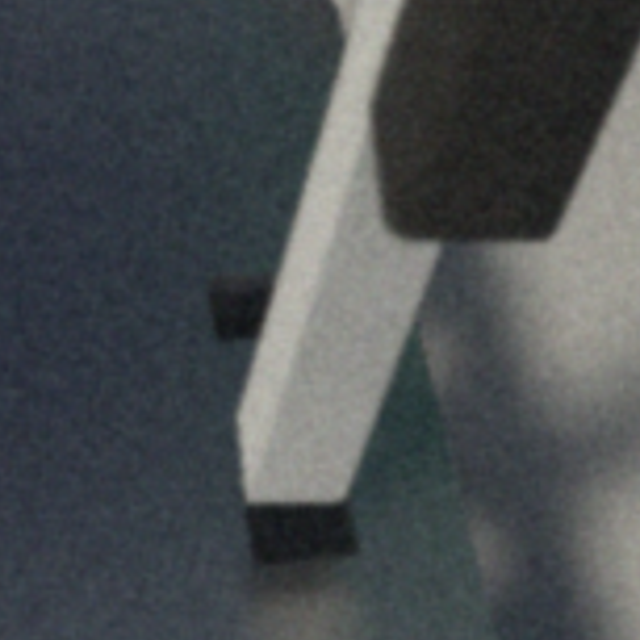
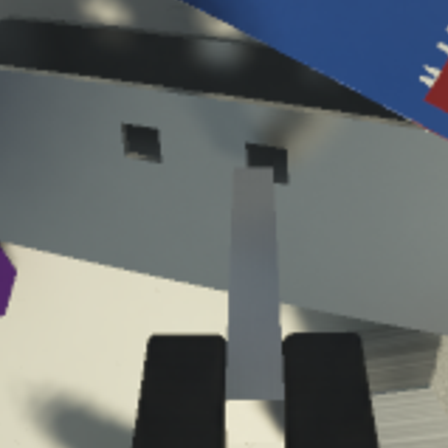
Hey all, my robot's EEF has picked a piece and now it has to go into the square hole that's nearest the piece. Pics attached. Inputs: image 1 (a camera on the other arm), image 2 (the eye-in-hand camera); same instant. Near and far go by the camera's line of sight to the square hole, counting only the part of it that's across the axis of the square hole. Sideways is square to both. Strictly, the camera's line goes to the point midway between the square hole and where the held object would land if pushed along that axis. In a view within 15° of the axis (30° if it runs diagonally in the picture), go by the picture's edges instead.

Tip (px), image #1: (290, 458)
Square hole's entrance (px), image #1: (301, 522)
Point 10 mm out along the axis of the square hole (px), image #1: (297, 430)
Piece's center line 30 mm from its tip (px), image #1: (360, 252)
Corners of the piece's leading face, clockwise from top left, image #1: (238, 416), (332, 416), (342, 500), (247, 502)
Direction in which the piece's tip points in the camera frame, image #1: [-0.22, 0.46, 0.86]
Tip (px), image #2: (253, 184)
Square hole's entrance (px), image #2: (267, 163)
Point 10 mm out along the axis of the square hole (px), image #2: (250, 193)
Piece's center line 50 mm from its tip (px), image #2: (254, 349)
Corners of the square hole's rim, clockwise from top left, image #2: (245, 142), (287, 149), (288, 185), (247, 178)
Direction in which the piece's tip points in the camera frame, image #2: [-0.02, -0.45, 0.89]
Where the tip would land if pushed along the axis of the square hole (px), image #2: (264, 165)
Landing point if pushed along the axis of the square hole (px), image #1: (292, 518)

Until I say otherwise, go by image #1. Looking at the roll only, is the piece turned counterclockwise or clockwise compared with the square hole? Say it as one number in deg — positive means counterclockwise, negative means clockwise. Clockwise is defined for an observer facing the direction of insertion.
-1

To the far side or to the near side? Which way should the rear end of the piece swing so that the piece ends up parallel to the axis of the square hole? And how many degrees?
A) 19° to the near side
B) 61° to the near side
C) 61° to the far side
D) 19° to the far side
D

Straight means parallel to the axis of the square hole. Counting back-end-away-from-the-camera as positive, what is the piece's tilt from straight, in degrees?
-19 degrees

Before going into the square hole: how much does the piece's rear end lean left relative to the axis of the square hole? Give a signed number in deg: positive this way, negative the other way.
-10

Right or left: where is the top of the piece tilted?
right

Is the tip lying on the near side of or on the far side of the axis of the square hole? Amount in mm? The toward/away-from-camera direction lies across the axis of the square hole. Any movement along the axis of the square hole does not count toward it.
Far side, 0.5 mm
